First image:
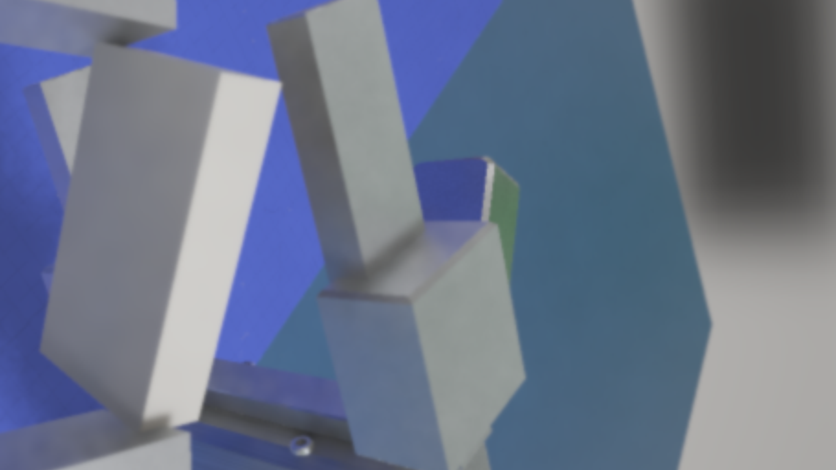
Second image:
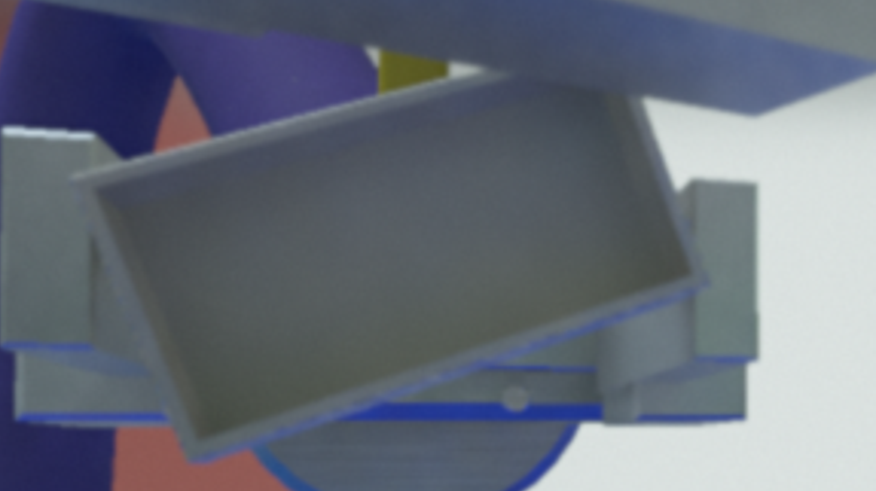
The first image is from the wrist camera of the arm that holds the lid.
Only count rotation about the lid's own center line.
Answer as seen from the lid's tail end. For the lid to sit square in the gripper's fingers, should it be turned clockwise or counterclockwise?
Counterclockwise
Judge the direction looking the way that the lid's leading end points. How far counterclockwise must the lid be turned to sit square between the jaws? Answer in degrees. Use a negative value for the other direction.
21
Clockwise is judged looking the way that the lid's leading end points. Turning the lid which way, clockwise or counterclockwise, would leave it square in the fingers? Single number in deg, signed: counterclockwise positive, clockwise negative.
21
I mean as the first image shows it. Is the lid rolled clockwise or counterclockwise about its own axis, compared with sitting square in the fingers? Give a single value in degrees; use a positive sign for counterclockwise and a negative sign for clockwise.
-21
